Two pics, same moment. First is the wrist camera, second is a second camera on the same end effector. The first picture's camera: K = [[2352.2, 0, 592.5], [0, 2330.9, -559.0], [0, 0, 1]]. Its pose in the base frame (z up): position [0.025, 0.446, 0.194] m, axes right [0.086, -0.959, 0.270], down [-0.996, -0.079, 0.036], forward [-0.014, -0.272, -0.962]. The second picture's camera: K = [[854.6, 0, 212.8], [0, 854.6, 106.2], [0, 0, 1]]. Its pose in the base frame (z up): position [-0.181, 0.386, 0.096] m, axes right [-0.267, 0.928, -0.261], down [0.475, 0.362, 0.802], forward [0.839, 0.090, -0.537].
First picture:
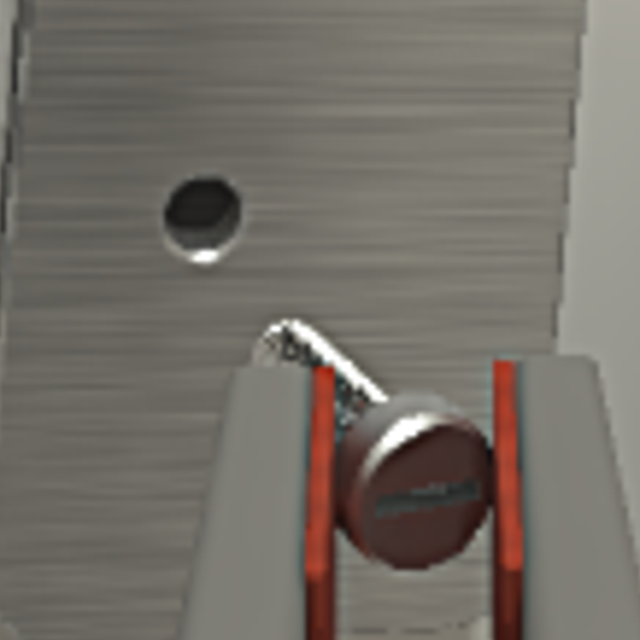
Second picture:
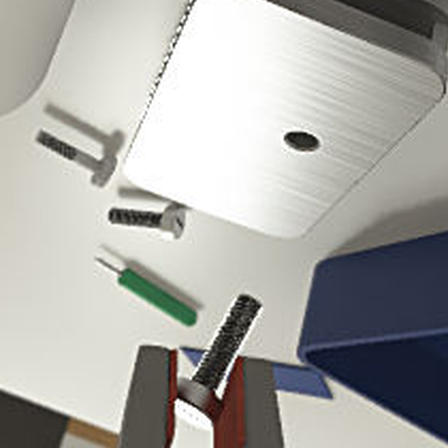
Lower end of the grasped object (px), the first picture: (284, 356)
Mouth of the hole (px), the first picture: (204, 217)
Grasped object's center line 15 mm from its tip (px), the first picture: (377, 448)
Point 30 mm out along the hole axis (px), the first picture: (253, 374)
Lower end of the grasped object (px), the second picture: (250, 301)
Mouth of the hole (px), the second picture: (301, 141)
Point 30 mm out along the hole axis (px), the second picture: (266, 281)
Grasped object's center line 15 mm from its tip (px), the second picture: (209, 375)
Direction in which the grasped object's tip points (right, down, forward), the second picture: [0.48, -0.71, 0.52]
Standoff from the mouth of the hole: 33.4 mm
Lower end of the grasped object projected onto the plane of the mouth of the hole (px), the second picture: (290, 144)
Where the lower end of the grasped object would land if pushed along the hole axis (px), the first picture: (224, 185)
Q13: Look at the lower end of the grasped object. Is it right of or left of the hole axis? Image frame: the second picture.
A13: Left
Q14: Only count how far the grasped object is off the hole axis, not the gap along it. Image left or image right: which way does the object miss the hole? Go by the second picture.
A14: Image left
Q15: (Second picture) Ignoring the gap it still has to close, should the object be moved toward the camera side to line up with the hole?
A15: Yes
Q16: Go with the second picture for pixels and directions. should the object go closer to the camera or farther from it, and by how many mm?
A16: closer to the camera, 2.2 mm
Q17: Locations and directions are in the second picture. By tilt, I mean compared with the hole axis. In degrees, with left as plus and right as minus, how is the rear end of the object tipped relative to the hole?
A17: +14°
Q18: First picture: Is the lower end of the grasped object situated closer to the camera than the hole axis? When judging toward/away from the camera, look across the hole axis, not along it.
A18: Yes
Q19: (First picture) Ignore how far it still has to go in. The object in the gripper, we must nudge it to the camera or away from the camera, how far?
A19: Away from the camera, 1.9 mm.
